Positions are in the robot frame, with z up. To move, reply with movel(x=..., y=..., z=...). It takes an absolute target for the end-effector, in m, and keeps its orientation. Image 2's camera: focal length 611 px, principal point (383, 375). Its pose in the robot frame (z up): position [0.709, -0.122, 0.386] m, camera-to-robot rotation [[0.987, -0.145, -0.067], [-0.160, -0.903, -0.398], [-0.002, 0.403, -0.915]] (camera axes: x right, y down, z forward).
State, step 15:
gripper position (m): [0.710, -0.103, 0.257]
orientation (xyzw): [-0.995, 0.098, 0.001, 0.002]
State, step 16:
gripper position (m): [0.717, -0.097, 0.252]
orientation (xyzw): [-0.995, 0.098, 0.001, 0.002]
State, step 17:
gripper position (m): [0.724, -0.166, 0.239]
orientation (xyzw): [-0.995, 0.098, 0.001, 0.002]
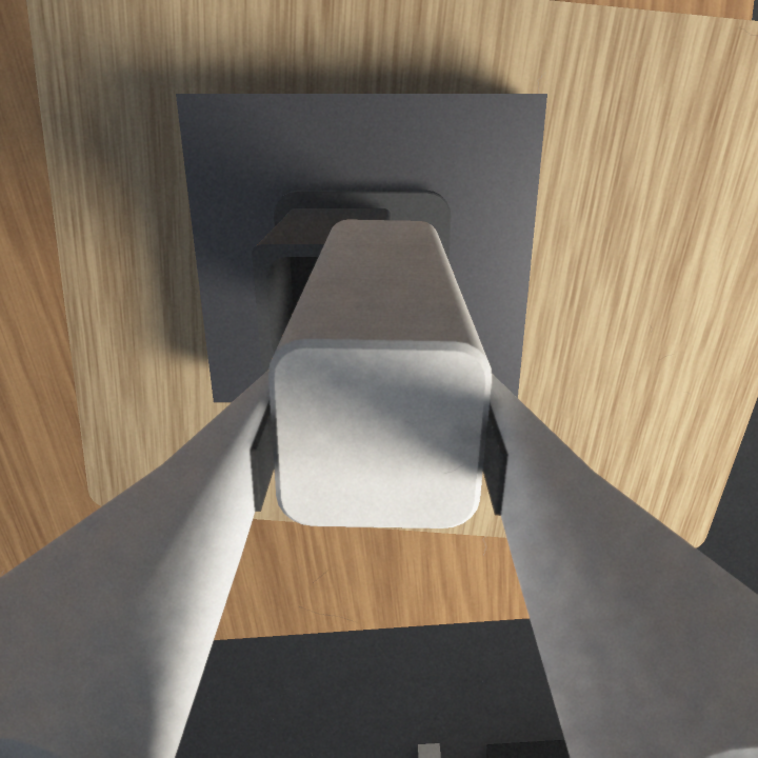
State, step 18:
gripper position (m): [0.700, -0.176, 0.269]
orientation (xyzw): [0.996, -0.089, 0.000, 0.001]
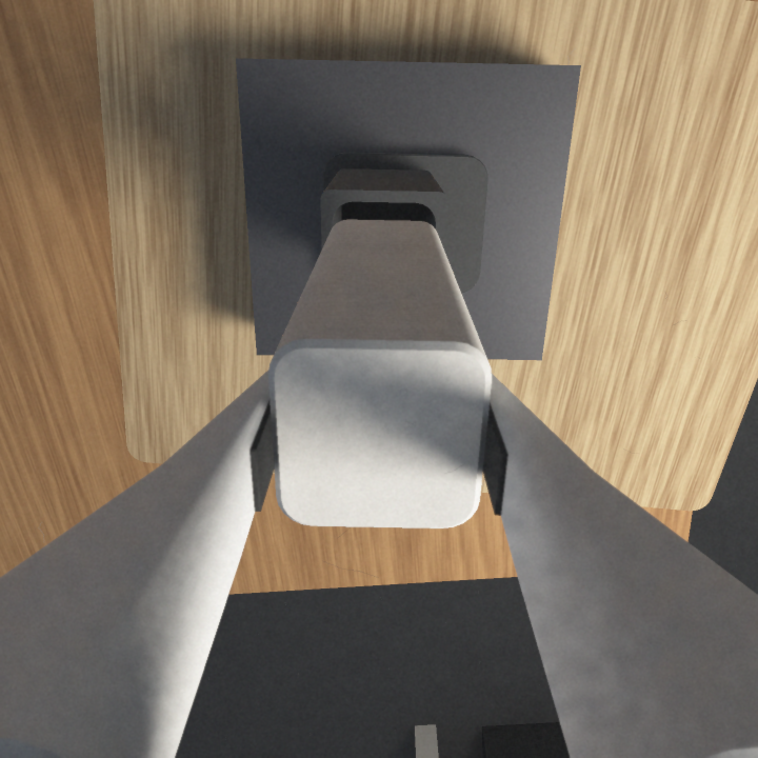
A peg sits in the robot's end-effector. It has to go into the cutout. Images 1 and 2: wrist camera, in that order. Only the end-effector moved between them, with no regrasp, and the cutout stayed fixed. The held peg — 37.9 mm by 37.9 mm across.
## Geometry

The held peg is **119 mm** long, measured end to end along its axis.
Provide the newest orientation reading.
[0.996, -0.089, 0.000, 0.001]

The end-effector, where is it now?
[0.700, -0.176, 0.269]
